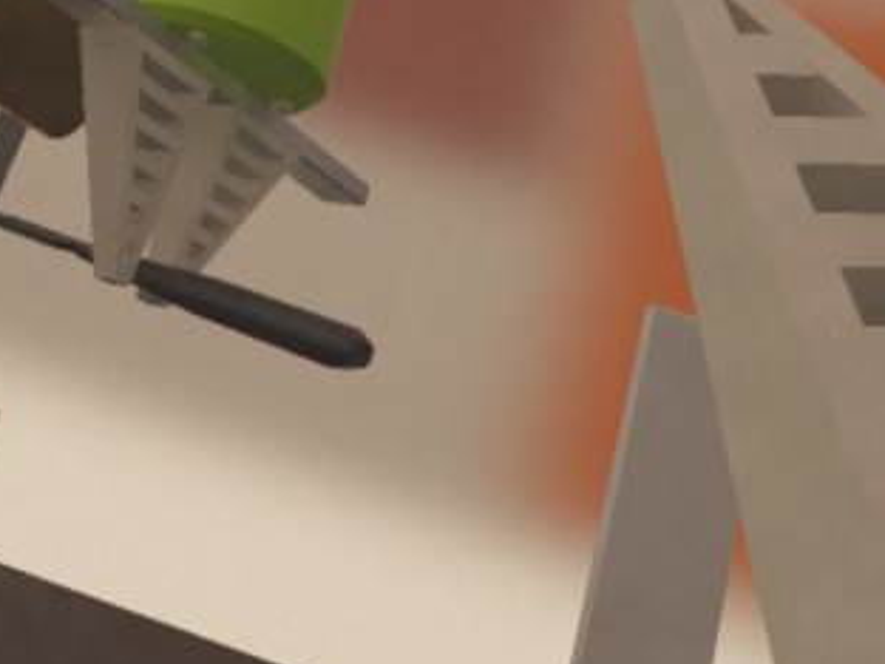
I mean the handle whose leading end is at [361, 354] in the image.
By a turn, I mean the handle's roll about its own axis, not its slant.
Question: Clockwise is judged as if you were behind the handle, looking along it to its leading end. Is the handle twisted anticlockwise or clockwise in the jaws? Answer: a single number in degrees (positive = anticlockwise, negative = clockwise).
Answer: -11
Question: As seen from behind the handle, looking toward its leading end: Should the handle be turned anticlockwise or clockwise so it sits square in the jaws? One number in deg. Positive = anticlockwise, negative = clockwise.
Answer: 11
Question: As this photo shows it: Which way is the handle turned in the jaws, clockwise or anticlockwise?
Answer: anticlockwise
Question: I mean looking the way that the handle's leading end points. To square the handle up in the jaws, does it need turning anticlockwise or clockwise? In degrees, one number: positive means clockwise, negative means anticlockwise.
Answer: -11
